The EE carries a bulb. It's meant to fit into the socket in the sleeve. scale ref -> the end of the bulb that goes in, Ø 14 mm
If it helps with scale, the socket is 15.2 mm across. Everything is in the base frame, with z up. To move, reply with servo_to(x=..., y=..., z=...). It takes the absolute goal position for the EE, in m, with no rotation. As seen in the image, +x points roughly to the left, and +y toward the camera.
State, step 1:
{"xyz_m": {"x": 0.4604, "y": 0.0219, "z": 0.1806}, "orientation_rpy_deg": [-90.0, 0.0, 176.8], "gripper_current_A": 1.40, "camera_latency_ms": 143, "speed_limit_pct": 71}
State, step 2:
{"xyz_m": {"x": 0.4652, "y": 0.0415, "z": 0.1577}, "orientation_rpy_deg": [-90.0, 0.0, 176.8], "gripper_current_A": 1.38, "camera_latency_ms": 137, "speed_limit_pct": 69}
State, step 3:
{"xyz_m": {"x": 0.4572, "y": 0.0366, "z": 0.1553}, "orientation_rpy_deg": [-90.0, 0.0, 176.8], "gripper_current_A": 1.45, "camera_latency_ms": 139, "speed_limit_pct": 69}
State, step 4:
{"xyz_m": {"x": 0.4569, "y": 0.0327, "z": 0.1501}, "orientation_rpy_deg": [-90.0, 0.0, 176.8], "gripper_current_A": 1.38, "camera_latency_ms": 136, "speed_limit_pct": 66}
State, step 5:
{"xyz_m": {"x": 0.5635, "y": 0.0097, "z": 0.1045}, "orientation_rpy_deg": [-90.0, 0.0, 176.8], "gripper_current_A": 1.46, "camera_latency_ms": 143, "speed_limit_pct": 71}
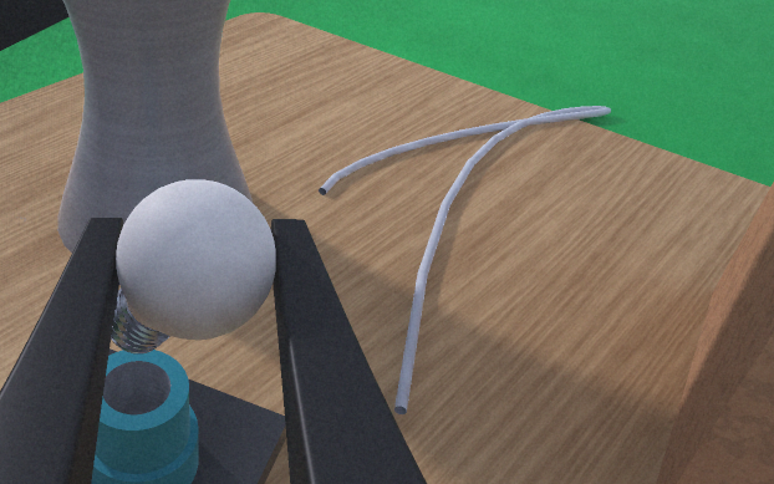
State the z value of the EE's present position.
0.1045
